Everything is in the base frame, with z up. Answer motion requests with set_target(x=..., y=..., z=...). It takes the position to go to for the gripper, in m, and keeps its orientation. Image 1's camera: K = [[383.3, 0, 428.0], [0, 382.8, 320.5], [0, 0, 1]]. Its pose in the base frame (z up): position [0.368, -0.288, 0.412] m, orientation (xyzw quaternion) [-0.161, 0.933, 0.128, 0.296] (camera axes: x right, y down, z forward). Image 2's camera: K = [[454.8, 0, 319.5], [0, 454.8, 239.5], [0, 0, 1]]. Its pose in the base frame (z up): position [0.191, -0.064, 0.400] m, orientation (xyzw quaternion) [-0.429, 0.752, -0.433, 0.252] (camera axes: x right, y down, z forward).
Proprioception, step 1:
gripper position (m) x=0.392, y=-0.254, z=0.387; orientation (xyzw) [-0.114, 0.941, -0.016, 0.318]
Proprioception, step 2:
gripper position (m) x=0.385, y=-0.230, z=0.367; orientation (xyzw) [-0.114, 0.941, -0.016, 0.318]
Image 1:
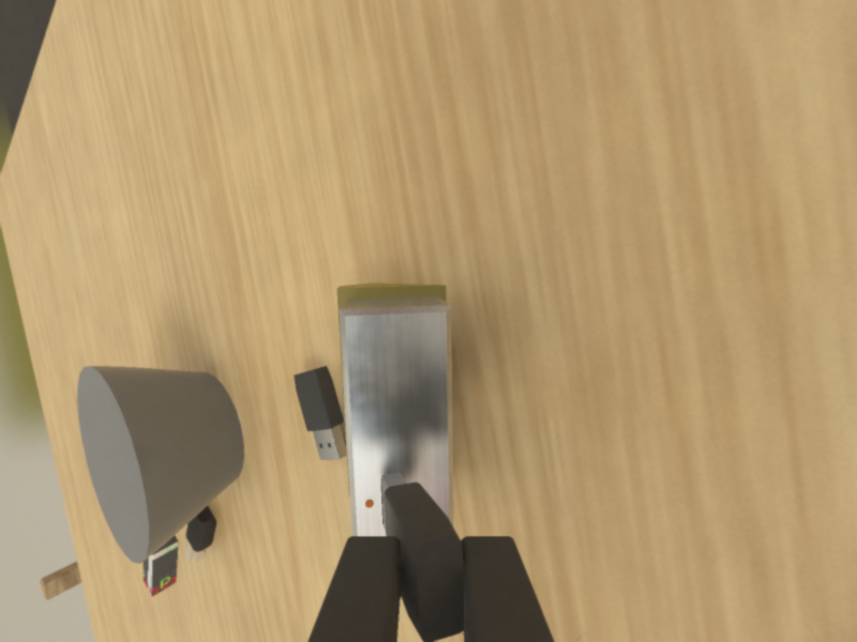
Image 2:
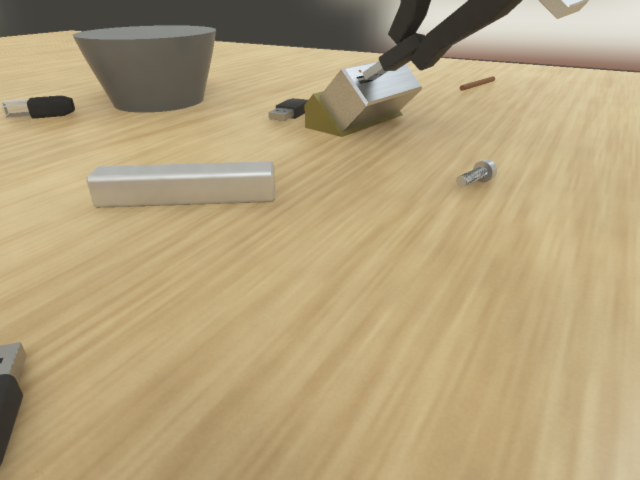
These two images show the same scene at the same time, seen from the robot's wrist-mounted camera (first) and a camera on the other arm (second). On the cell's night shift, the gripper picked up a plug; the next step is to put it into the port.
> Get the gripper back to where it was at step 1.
set_target(x=0.392, y=-0.254, z=0.387)
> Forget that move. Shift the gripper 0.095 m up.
set_target(x=0.385, y=-0.230, z=0.462)
